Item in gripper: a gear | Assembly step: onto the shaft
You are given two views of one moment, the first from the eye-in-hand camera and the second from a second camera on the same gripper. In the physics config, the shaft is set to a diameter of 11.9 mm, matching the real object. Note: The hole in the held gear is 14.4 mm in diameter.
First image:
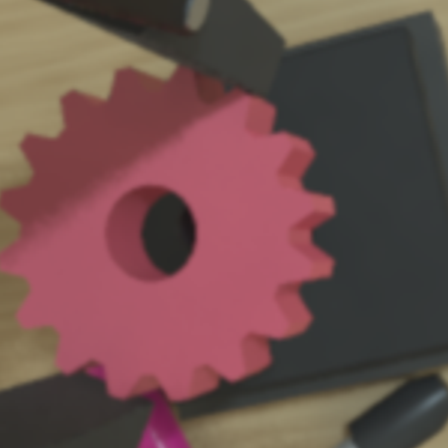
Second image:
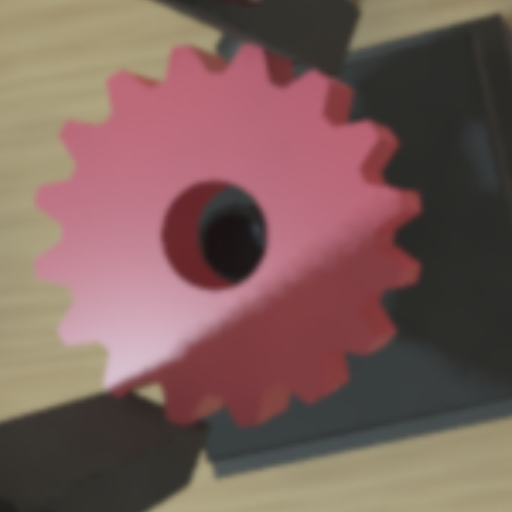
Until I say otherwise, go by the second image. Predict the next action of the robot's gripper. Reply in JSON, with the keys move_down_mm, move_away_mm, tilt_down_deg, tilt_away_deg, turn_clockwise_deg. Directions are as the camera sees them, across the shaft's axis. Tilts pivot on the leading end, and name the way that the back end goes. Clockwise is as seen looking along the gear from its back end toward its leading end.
{"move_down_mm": 1.5, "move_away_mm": 3.0, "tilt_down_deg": -1, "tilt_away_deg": 1, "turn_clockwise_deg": 0}
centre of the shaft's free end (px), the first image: (206, 224)
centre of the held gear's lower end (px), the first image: (183, 234)
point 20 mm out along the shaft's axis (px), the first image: (162, 223)
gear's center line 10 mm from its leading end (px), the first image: (159, 233)
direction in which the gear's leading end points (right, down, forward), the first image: [0.17, 0.00, 0.99]
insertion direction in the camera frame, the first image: [0.15, -0.01, 0.99]
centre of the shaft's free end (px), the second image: (233, 245)
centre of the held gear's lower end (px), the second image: (246, 234)
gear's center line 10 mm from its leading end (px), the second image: (222, 235)
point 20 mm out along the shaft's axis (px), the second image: (177, 246)
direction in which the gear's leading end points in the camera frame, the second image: [0.12, -0.02, 0.99]
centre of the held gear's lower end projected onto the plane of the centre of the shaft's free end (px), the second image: (253, 234)
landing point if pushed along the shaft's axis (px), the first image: (189, 234)
